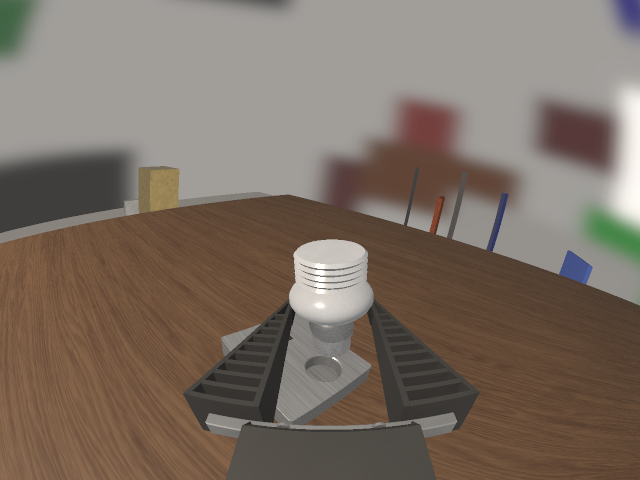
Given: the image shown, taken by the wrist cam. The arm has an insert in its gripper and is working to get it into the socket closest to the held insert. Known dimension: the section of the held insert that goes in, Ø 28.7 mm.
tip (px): (331, 345)
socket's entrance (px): (323, 367)
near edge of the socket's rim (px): (320, 380)
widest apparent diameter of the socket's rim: 36 px
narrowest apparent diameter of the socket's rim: 25 px
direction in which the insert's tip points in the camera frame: [0.02, 0.95, 0.30]
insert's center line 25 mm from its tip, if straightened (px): (337, 320)
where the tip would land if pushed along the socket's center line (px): (326, 367)

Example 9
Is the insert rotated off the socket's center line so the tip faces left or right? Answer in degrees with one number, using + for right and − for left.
+9.8

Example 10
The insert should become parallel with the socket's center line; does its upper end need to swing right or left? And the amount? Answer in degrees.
9.8° right

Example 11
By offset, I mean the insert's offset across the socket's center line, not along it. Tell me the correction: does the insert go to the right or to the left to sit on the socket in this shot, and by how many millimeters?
To the left, 2.2 millimeters
